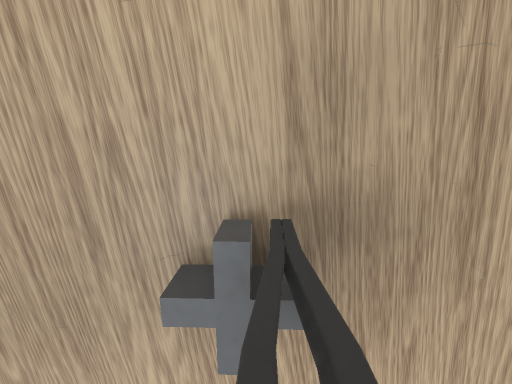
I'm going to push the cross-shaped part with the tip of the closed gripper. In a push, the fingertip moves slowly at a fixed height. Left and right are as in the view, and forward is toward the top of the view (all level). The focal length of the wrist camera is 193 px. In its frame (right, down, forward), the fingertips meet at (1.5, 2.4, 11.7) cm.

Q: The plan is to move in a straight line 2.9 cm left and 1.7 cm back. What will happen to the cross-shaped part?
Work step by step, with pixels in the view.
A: The push goes from (280, 230) to (233, 256).
In the view, it goes mostly left.
The center of mass is at (235, 293). Projected to the push's height, it's at (235, 298).
The push's line passes above the center of mass.
Pushing left, above the center of mass, turns it counterclockwise.
Answer: It slides, and turns counterclockwise by about 20° (seen from above).
